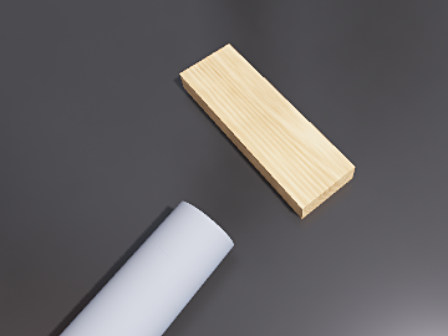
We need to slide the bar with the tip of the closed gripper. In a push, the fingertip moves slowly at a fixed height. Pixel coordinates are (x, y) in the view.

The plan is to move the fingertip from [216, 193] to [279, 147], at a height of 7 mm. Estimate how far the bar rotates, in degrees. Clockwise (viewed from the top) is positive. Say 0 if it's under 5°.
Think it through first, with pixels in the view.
In the view, it goes mostly right.
The center of mass is at [262, 124].
The push's line passes below the center of mass.
Pushing right, below the center of mass, turns it counterclockwise.
Answer: -22
